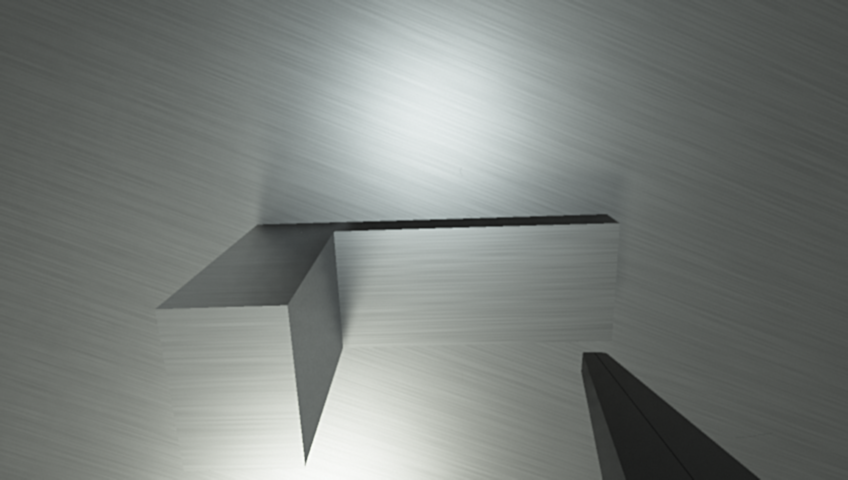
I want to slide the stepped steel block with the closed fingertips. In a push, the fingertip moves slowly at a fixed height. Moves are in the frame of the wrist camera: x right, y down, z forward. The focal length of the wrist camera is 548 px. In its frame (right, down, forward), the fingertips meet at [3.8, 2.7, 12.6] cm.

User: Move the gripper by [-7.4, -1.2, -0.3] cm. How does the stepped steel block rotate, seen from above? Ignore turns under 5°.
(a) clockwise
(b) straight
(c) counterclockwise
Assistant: c

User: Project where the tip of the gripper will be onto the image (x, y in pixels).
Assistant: [264, 310]

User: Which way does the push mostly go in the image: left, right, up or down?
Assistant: left
